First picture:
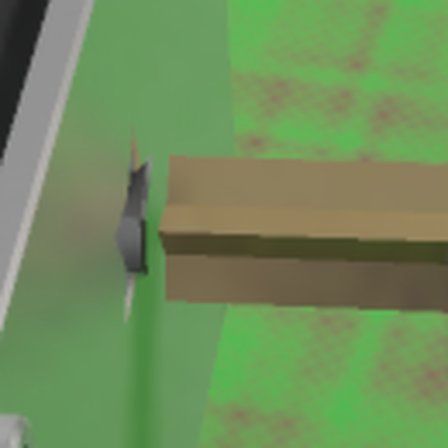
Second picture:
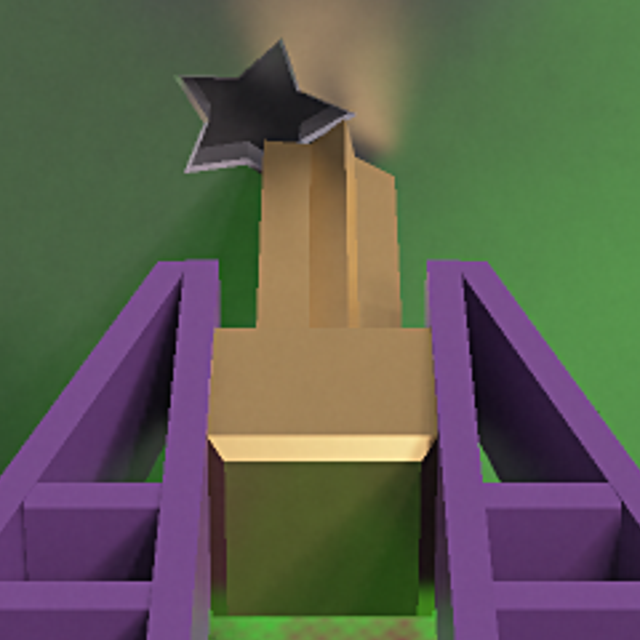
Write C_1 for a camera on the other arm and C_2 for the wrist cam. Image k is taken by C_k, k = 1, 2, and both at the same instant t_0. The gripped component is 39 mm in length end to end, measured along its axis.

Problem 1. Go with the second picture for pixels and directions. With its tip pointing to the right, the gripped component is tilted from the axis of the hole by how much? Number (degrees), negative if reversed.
0

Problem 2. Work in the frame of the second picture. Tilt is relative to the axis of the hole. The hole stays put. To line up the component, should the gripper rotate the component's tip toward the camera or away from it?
Rotate the tip 2° toward the camera.

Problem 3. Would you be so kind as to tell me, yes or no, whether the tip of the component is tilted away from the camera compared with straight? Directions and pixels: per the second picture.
Yes

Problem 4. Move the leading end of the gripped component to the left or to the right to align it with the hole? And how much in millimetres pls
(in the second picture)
4.7 mm left

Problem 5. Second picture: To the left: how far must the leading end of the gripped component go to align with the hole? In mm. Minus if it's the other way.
4.7

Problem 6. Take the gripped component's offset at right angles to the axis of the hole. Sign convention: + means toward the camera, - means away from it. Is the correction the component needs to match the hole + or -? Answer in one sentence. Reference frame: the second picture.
The correction is +.

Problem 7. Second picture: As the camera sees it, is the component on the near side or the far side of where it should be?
the far side

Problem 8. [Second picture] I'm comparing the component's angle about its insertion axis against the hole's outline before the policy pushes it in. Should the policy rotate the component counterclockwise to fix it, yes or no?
Yes.

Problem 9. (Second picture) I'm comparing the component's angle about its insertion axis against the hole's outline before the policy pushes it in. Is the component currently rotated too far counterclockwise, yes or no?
No.
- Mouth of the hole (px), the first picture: (135, 224)
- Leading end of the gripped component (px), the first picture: (171, 227)
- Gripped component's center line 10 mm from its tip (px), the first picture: (315, 232)
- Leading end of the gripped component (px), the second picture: (322, 176)
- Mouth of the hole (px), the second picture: (258, 120)
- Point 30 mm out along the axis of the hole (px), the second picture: (248, 389)
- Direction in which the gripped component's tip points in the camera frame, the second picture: [0.00, -0.42, 0.91]
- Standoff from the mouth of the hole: 1.5 mm
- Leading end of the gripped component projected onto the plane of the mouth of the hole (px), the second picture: (322, 164)
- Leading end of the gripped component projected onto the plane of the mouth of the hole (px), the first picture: (150, 226)
